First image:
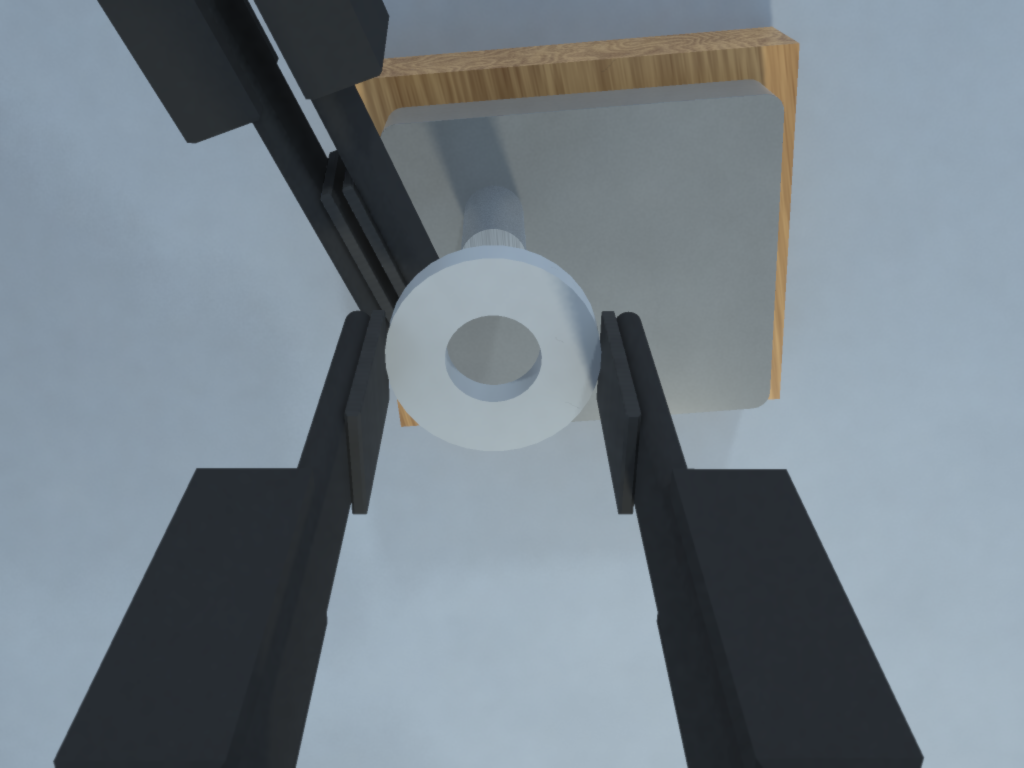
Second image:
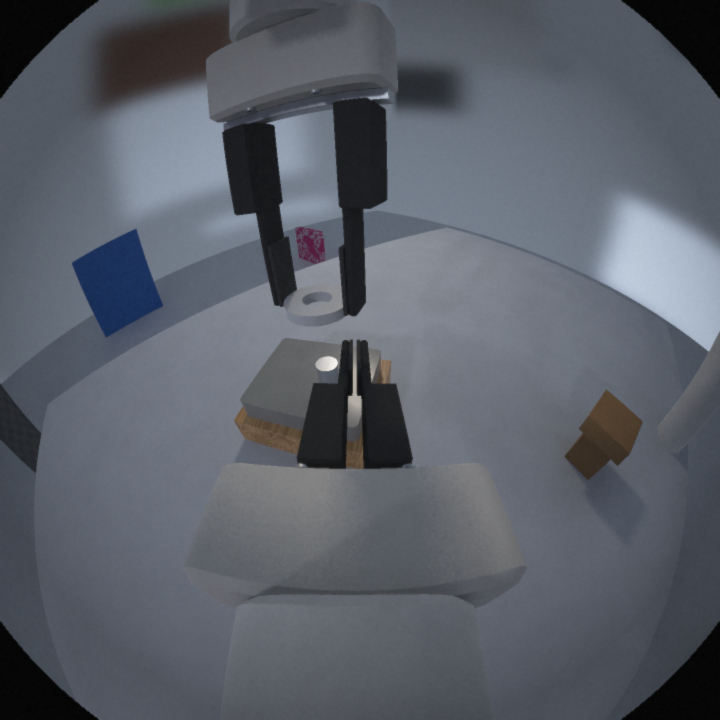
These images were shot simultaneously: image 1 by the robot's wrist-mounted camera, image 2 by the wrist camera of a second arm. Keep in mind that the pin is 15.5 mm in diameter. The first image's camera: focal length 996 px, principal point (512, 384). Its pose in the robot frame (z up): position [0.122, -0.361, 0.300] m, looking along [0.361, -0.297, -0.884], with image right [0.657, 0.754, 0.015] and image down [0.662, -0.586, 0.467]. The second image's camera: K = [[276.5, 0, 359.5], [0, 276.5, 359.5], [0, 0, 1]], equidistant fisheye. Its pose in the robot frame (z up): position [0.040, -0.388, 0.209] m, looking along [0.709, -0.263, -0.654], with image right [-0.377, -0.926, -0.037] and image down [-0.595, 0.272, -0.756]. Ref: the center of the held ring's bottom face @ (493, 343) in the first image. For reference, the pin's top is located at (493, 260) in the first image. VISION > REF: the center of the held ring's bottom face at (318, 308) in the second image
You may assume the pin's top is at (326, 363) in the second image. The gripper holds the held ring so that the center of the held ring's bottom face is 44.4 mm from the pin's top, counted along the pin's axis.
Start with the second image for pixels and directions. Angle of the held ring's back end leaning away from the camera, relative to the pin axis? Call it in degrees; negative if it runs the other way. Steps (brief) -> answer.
If it were straight, the held ring would be seen about 61° from end-on
It's seen about 61° from end-on
Its back end leans 61 - 61 = 0°
So: 0
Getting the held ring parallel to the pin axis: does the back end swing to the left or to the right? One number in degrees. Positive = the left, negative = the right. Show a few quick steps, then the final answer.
Leading end at (318, 308)
10 mm back along its center line: (316, 293)
If it were straight, that would be at (316, 293)
The difference has a component of 0.1 px to the right
At about 1.71 px/mm, that's 0.1 / 1.71 = 0.1 mm
Its back end leans asin(0.1 / 10) = 1° that way, so its leading end points to the left
So: 1
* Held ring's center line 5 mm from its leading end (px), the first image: (493, 355)
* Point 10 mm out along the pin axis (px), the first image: (493, 276)
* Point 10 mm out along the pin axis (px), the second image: (324, 352)
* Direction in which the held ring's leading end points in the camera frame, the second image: [0.03, 0.76, 0.65]
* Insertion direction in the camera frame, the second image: [0.04, 0.76, 0.65]
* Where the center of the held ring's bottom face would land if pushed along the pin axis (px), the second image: (326, 363)
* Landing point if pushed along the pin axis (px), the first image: (493, 260)
